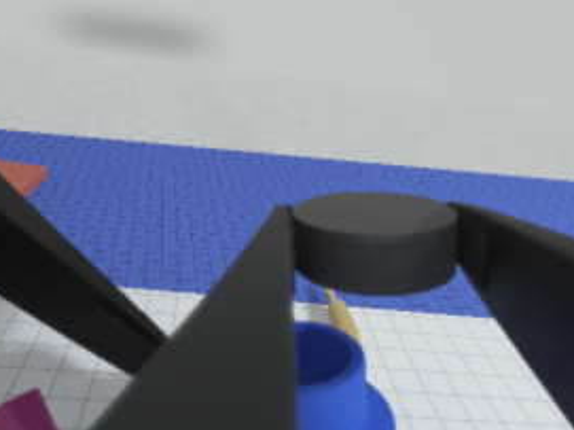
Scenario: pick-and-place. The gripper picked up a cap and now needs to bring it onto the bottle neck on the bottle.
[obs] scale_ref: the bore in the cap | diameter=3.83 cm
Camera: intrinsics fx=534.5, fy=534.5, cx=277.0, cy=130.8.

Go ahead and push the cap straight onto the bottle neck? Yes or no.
No. Shift the cap 21 mm to the left and 8 mm toward the viewer. Then push it straight on.
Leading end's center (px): (372, 263)
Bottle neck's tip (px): (294, 352)
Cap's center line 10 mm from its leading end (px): (372, 227)
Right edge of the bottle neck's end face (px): (362, 354)
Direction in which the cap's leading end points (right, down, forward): [0.02, 0.99, 0.12]
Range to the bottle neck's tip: 15.4 cm
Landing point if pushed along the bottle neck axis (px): (372, 339)
